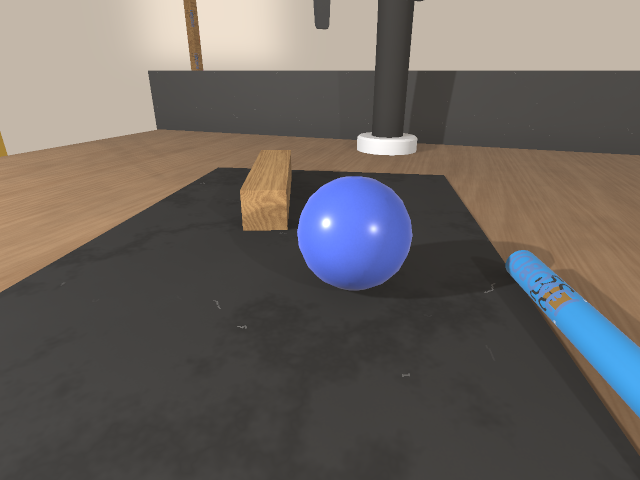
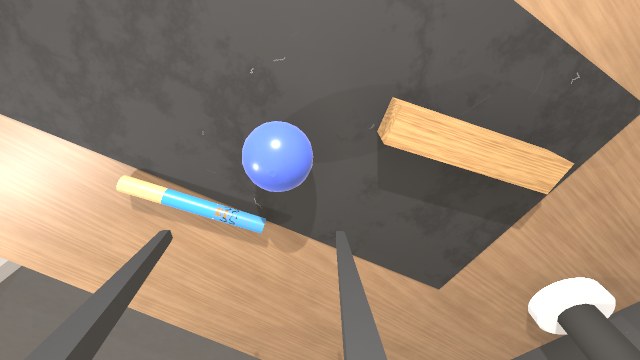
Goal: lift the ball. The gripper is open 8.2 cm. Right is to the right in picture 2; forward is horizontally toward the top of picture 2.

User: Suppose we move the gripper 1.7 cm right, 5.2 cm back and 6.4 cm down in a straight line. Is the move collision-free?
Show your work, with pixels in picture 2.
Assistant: Path of the gripper's tip: [253, 234] to [300, 230]
Height above the table: 12.4 cm to 6.0 cm
Nothing is in the way.
Answer: Yes.
